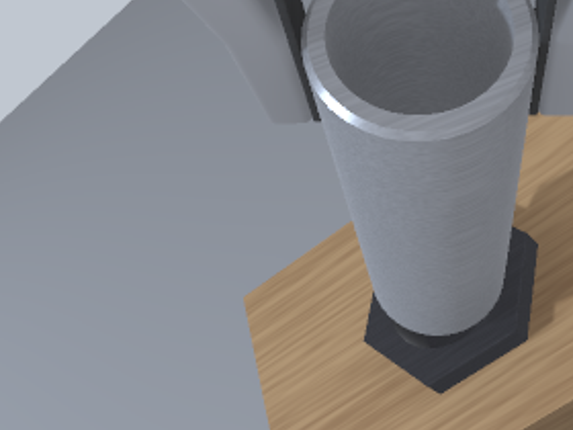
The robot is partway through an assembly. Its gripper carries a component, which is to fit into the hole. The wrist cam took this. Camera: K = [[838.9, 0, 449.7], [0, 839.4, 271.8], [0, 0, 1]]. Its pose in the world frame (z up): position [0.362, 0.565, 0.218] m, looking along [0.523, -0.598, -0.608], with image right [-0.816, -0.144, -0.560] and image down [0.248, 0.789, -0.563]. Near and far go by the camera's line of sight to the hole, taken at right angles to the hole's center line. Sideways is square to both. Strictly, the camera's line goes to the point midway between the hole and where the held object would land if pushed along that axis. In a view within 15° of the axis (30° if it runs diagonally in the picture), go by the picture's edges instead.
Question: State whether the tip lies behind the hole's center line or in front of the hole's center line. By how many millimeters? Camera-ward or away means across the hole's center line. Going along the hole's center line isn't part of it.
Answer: in front, 5.4 mm
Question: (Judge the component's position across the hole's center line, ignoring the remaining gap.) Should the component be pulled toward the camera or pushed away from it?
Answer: pushed
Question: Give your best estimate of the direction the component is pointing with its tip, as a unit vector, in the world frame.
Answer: [0.57, -0.30, -0.77]
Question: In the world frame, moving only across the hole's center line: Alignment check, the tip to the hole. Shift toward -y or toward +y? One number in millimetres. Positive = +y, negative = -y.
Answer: -1.3
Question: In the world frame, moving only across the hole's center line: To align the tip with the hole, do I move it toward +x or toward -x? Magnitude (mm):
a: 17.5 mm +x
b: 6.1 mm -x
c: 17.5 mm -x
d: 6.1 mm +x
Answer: d
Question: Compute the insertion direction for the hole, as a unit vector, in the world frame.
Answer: [0.08, -0.20, -0.98]
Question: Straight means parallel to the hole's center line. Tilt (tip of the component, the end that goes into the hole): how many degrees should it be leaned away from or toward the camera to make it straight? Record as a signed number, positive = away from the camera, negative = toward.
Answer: -28°
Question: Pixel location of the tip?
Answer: [437, 271]
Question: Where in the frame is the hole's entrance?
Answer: [442, 288]
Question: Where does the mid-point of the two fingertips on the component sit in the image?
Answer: [425, 96]
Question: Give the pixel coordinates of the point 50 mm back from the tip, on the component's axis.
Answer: [432, 200]
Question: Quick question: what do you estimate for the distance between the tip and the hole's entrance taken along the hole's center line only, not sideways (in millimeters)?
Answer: 12.7 mm
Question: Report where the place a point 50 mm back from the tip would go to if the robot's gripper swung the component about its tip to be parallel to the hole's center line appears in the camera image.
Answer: [332, 187]
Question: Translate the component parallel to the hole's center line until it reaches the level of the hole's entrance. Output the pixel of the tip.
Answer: [459, 288]
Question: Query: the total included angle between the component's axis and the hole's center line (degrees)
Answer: 31°
